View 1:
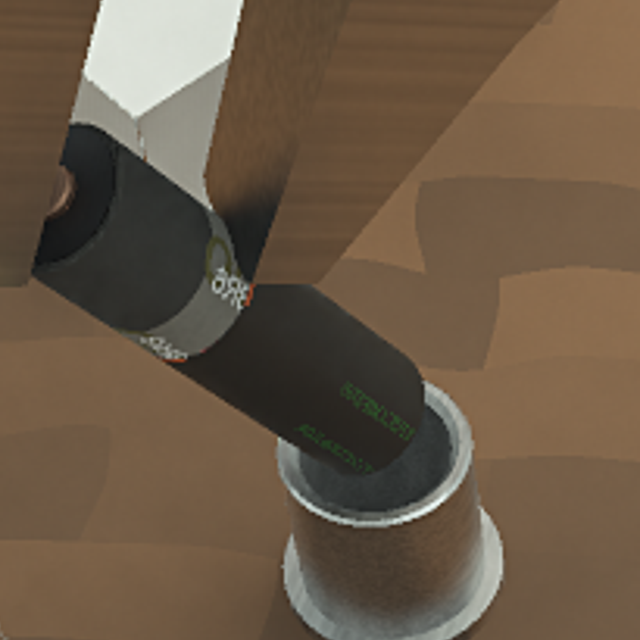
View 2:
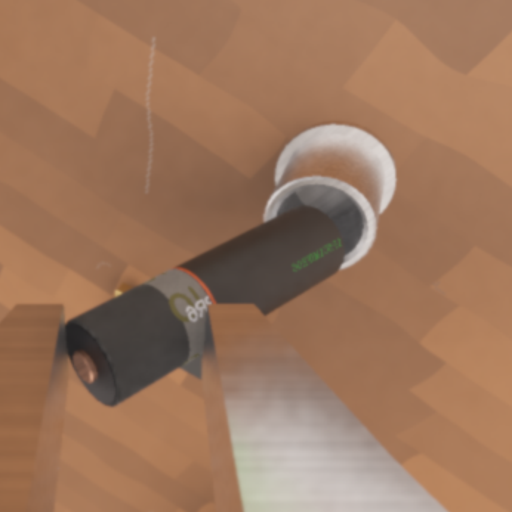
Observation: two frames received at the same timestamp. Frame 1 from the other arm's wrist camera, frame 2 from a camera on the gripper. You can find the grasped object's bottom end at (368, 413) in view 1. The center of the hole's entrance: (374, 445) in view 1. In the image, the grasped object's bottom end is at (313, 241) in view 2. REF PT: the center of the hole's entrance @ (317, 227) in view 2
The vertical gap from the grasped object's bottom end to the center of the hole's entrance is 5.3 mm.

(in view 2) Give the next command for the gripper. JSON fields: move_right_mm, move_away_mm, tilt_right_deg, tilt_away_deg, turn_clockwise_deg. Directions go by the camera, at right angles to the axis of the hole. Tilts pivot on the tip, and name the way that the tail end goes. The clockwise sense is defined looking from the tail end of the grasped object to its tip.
{"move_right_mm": 0.0, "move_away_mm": 0.0, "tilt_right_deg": 29, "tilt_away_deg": -6, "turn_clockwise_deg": 0}
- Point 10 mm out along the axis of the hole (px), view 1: (364, 383)
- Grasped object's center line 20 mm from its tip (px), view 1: (256, 334)
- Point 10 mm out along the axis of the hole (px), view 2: (308, 254)
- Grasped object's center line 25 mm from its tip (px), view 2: (213, 295)
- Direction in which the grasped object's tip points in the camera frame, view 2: [0.79, -0.38, 0.48]
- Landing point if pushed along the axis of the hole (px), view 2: (317, 227)
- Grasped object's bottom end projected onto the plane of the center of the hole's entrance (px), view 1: (374, 445)
